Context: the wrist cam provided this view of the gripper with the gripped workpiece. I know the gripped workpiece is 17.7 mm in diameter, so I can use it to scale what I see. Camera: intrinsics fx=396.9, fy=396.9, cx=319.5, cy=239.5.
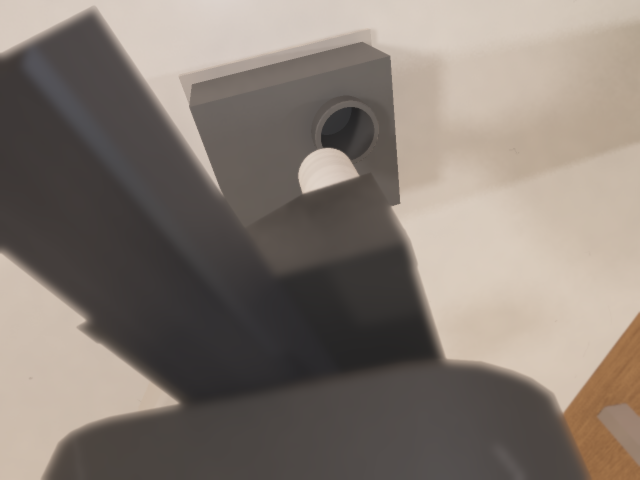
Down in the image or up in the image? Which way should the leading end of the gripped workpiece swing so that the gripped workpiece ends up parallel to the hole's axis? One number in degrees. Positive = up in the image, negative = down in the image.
1
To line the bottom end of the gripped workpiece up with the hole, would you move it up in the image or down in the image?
Up
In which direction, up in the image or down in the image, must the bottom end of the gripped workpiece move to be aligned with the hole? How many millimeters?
Up, 4.7 mm
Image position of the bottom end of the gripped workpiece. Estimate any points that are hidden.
(324, 172)
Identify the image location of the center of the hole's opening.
(347, 135)
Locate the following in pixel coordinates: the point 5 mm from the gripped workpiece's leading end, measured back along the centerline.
(327, 178)
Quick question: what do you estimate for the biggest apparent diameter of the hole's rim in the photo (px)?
57 px
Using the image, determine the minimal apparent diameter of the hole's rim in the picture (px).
50 px
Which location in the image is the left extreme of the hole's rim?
(320, 137)
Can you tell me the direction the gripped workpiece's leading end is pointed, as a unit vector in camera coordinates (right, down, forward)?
[-0.17, -0.55, 0.82]
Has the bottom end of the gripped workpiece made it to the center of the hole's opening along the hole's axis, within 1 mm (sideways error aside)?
No
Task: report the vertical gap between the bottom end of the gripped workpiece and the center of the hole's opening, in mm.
18.4 mm
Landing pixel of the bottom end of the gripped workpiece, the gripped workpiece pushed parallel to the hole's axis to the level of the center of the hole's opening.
(312, 150)
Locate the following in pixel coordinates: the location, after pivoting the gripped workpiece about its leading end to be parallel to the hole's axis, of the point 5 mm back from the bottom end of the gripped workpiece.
(328, 178)
